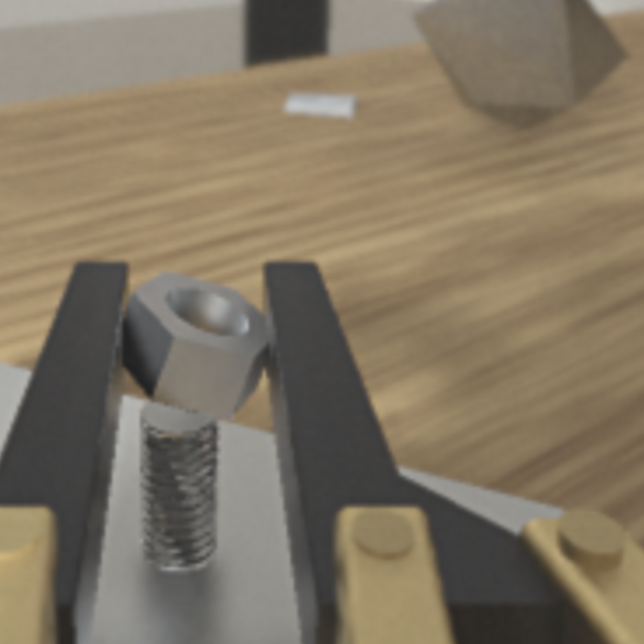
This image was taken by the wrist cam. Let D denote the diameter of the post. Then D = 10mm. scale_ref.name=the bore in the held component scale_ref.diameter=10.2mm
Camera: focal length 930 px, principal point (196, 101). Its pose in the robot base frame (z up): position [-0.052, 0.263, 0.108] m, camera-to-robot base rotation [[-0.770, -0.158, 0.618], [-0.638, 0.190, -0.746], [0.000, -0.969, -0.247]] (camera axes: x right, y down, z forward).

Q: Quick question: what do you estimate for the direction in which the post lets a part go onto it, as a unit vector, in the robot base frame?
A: [0.00, 0.00, -1.00]
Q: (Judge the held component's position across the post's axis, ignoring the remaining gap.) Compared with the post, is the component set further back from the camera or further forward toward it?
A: Further forward
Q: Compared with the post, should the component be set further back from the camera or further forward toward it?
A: Further back
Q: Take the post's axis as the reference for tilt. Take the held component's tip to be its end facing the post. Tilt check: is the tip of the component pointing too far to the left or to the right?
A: left
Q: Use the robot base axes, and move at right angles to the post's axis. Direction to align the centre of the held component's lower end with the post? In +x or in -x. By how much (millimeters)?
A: 1.6 mm +x
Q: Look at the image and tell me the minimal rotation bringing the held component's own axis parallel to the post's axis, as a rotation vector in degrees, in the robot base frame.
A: [-12, 15, 0]
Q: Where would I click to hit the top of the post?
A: (178, 411)
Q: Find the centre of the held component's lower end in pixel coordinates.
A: (184, 372)
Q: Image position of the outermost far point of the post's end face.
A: (178, 390)
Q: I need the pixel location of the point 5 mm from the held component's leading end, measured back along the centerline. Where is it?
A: (197, 336)
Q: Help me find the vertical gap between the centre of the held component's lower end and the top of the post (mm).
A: 6.2
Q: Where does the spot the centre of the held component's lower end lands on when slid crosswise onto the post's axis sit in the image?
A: (178, 365)
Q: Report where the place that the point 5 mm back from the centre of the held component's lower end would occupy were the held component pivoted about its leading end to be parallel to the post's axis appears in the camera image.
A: (184, 334)
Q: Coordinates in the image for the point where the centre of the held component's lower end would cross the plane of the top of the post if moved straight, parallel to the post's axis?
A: (184, 419)
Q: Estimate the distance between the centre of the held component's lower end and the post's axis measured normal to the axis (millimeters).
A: 1.8
